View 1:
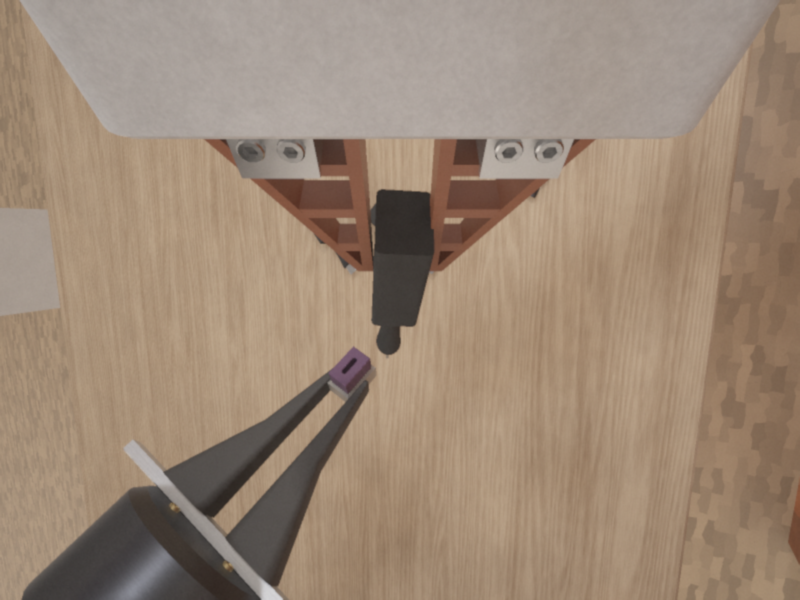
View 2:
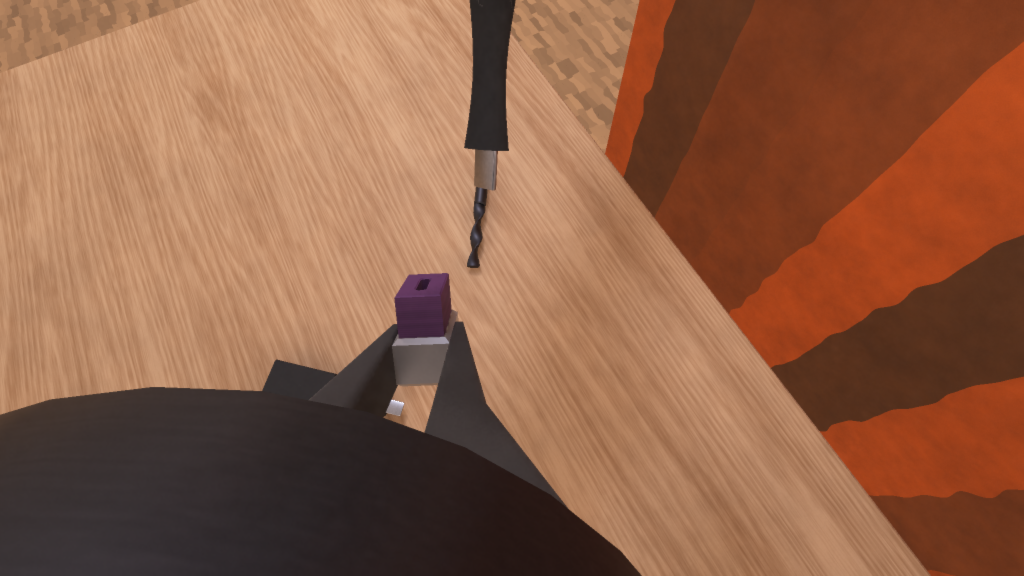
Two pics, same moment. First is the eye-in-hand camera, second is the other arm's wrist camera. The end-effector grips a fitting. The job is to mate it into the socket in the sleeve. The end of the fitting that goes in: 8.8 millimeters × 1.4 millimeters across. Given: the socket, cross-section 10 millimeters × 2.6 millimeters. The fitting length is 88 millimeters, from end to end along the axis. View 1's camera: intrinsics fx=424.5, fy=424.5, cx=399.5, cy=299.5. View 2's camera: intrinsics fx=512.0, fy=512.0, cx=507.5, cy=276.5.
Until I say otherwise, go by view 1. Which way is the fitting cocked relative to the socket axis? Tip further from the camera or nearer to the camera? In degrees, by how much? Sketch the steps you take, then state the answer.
If it were straight, the fitting would be seen about 26° from end-on
It's seen about 23° from end-on
Its back end leans 26 - 23 = 3° nearer to the camera, so its tip points further from the camera
Answer: Further, 3 degrees

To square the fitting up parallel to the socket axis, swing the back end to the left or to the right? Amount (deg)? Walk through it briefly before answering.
Tip at (387, 349)
50 mm back along its center line: (394, 292)
If it were straight, that would be at (383, 285)
The difference has a component of 9.7 px to the right
At about 2.91 px/mm, that's 9.7 / 2.91 = 3.3 mm
Its back end leans asin(3.3 / 50) = 4° that way, so its tip points to the left
Answer: Left, 4 degrees

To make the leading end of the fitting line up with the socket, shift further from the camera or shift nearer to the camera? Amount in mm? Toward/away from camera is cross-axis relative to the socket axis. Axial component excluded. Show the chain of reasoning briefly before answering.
View 1: tip at (387, 349), socket at (349, 365)
View 2: tip at (484, 188), socket at (423, 283)
Let g be the gap along the axis, d the offset away from view 1's camera, and s the offset to the right in view 1
s ≈ 18.4 mm
In view 1 it looks 2.4 mm out along the axis: 0.42 g + 0.9 d - 0.09 s = 2.4
In view 2 it looks 23.4 mm out along the axis: 0.96 g + 0.23 d + 0.18 s = 23.4
Solving: g = 22.3 mm, d = -5.9 mm
Answer: Further, 5.9 mm

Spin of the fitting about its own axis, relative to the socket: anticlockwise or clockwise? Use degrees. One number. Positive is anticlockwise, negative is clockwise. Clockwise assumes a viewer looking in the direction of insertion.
38
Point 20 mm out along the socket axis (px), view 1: (345, 347)
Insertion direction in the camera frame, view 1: [0.00, 0.54, 0.84]
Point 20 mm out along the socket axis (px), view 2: (415, 206)
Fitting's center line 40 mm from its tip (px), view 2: (491, 20)
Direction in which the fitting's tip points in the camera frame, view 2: [-0.05, 0.96, 0.29]
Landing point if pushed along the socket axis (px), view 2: (489, 270)
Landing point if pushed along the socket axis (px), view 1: (388, 370)

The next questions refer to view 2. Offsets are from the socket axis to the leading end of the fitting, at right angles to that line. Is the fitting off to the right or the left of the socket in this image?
The right
